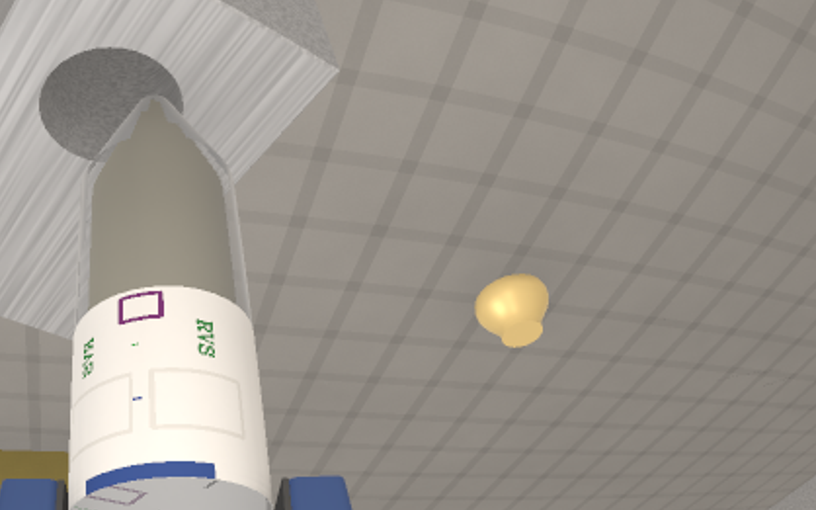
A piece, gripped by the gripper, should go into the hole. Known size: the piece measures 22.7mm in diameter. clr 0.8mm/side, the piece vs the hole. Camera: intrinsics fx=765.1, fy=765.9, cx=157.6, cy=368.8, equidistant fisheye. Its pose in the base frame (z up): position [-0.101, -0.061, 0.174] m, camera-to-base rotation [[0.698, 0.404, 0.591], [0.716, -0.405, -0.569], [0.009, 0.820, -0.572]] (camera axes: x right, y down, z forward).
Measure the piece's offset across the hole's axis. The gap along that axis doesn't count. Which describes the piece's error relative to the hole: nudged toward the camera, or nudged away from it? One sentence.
It's nudged toward the camera.
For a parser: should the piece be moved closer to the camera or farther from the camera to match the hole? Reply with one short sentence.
It should be moved farther from the camera.
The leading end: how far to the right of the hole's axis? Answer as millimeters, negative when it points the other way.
7.2
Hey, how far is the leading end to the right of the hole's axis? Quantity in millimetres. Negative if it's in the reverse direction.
7.2
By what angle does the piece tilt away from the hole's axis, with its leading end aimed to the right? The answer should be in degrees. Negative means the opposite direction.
-1
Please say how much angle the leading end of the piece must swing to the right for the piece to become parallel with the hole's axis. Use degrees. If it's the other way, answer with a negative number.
1
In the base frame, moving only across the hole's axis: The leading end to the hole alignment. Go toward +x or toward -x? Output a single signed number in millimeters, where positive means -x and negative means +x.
4.5
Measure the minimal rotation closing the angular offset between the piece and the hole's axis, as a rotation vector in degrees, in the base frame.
[-1, -2, 0]
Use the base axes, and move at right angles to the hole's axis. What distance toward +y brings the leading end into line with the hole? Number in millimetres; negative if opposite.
-5.7
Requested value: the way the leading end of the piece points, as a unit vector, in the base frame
[-0.04, 0.01, -1.00]
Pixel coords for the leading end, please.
(154, 108)
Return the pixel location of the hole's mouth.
(110, 108)
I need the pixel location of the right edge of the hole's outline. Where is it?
(183, 110)
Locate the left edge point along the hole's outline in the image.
(39, 107)
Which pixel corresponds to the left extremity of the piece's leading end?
(137, 108)
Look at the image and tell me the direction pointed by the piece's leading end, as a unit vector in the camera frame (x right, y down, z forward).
[-0.03, -0.84, 0.54]
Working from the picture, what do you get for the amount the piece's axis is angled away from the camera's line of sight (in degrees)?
38°
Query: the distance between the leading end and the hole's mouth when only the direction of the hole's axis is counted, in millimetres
1.3 mm
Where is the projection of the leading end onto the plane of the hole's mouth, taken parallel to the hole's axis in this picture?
(154, 103)
